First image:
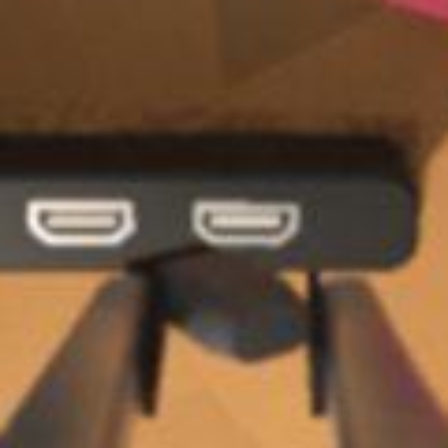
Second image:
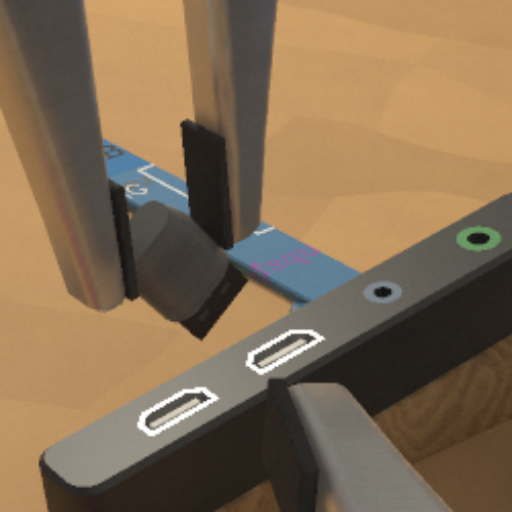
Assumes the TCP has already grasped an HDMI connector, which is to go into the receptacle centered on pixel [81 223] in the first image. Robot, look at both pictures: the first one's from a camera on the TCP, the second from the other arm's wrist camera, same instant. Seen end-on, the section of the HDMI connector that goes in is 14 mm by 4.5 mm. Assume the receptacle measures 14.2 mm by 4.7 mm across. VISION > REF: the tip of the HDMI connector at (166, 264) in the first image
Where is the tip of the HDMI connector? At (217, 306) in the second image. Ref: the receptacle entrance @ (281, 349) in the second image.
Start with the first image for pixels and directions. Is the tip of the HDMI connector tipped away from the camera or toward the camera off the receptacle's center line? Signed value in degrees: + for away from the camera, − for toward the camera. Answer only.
11.0
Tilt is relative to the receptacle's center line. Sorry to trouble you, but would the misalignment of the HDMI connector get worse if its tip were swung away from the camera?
Yes
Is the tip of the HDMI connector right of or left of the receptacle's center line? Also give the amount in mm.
14.2 mm right
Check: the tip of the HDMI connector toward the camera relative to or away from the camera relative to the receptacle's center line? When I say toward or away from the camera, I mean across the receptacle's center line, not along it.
Toward
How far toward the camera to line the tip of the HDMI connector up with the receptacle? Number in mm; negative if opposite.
-4.7
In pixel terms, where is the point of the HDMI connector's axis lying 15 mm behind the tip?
(218, 297)
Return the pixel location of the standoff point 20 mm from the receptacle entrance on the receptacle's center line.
(64, 273)
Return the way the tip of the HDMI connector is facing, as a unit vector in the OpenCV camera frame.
[-0.55, -0.33, 0.77]
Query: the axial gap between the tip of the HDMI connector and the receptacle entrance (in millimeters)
18.4
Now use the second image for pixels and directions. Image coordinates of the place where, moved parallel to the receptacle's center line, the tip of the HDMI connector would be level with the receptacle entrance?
(225, 384)
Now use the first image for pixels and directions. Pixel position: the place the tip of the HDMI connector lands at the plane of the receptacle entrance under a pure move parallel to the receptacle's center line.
(173, 218)
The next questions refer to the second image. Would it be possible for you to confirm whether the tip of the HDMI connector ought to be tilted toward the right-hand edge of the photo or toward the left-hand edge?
It ought to be tilted toward the left-hand edge.
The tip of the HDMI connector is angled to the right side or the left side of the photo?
It is angled to the right side.
